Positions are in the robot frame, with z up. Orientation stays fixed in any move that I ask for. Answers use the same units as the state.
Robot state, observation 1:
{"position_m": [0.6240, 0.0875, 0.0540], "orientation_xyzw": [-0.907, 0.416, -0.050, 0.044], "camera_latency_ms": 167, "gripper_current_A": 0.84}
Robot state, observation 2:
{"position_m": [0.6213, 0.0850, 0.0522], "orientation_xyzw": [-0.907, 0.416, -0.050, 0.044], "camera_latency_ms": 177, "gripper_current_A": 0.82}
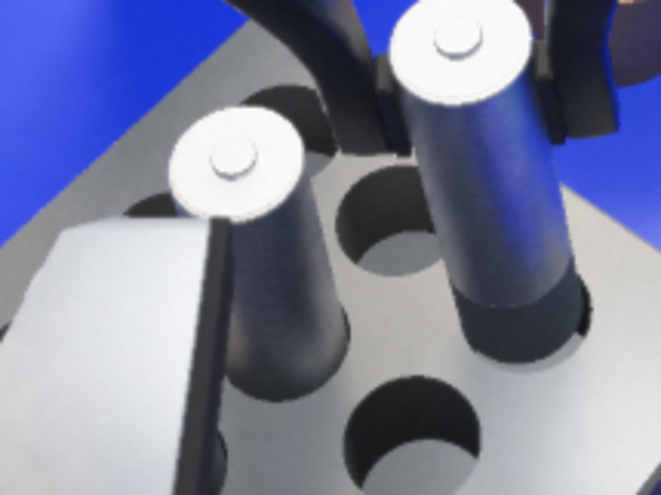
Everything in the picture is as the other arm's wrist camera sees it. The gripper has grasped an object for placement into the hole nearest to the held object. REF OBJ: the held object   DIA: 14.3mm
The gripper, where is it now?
[0.6213, 0.0850, 0.0522]
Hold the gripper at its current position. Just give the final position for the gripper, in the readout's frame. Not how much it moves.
[0.6213, 0.0850, 0.0522]
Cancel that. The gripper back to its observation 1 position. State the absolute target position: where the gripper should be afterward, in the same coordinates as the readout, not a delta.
[0.6240, 0.0875, 0.0540]
